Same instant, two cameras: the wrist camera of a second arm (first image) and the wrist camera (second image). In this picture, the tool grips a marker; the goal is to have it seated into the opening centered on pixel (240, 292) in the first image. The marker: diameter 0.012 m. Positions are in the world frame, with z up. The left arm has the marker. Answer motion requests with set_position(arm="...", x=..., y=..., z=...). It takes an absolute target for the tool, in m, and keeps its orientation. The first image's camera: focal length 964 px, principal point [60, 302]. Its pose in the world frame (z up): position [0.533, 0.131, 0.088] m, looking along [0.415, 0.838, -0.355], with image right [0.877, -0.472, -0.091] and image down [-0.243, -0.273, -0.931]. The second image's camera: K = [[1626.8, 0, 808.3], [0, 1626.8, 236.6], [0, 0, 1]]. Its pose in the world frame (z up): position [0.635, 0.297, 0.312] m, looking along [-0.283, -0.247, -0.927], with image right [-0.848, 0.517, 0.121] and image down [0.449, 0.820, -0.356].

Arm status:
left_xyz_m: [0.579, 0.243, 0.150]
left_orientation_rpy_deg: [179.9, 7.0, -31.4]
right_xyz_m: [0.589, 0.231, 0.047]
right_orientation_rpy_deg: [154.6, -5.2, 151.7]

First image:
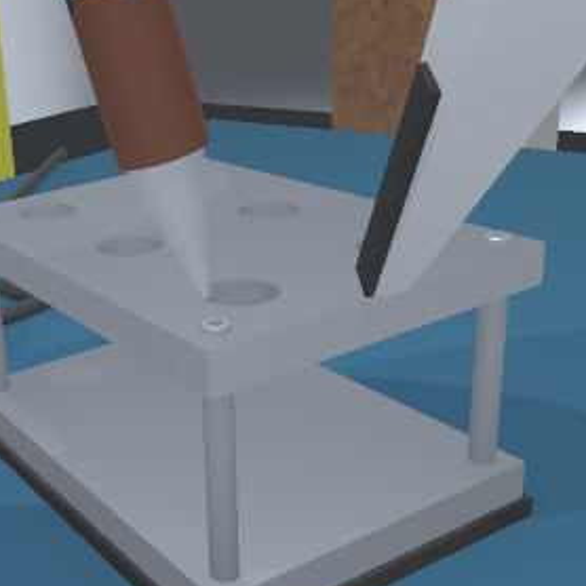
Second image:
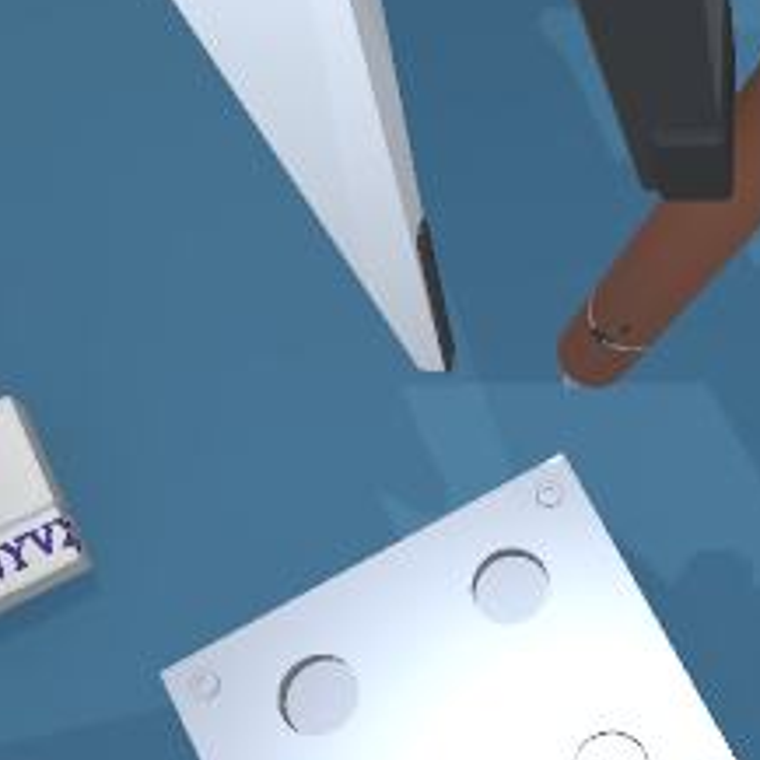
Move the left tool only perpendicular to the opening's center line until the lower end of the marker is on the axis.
set_position(arm="left", x=0.603, y=0.266, z=0.150)

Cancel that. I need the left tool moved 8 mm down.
set_position(arm="left", x=0.579, y=0.243, z=0.142)
